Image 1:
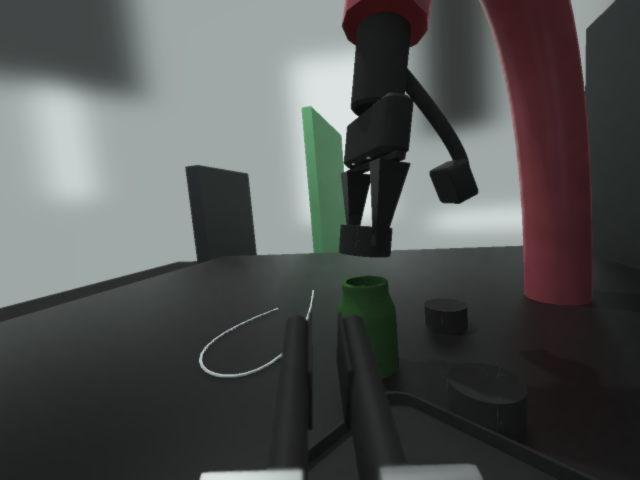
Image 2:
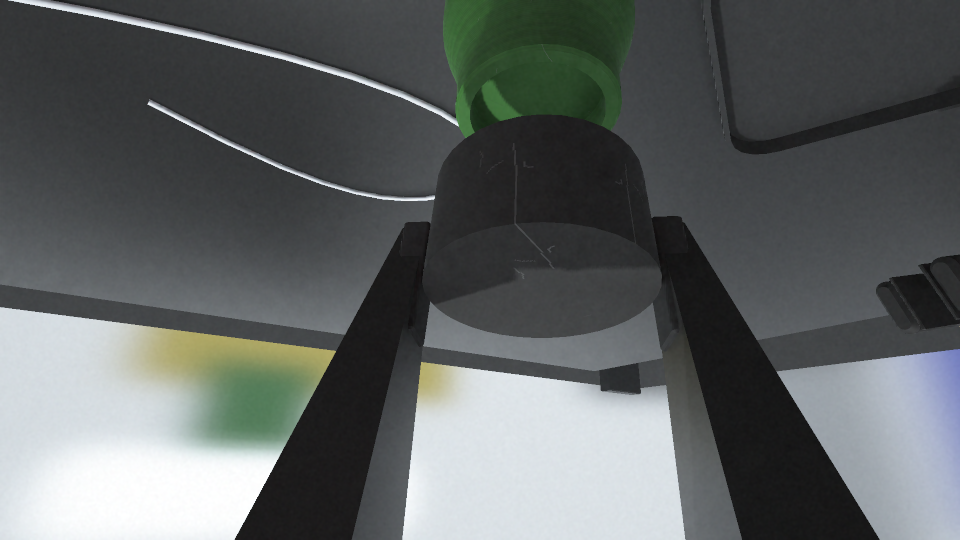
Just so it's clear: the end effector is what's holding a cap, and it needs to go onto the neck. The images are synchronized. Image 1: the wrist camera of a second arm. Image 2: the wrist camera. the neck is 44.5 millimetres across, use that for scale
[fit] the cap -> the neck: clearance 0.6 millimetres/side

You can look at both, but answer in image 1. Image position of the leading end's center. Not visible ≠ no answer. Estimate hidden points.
(364, 254)

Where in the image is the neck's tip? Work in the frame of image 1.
(364, 280)

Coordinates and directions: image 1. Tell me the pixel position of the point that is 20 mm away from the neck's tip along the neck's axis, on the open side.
(363, 260)

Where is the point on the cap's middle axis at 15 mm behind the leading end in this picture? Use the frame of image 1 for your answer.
(365, 238)

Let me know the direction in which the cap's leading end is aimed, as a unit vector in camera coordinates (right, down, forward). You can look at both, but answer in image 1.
[-0.06, 1.00, 0.06]

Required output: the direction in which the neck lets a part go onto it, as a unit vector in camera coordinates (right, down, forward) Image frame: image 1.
[0.08, 0.99, 0.11]

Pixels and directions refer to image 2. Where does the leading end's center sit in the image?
(536, 197)

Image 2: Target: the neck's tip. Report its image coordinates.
(536, 118)

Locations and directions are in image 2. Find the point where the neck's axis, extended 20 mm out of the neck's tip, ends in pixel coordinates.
(536, 179)

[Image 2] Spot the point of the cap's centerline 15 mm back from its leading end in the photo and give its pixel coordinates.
(537, 247)

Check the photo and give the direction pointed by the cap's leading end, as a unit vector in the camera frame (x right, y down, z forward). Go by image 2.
[0.07, -0.86, 0.51]

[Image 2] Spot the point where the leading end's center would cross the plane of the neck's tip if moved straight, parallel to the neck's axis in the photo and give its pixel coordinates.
(536, 113)

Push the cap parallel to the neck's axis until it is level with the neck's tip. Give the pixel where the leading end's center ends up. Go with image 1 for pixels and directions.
(366, 280)

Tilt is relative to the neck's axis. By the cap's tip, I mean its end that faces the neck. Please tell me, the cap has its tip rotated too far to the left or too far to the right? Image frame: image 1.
Too far to the left.

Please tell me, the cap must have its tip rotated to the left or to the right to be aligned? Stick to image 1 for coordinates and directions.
To the right.

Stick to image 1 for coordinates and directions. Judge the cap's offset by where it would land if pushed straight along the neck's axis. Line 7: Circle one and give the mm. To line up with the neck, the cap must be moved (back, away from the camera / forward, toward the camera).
Forward, toward the camera, 1 mm

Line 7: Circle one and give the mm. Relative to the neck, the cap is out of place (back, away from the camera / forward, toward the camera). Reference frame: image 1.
Back, away from the camera, 1 mm

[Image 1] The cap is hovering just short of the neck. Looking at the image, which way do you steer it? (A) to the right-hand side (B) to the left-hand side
B

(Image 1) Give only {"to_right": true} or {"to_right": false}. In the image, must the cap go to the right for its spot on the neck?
{"to_right": false}

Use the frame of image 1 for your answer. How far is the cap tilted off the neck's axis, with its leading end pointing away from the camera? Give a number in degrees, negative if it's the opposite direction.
-3
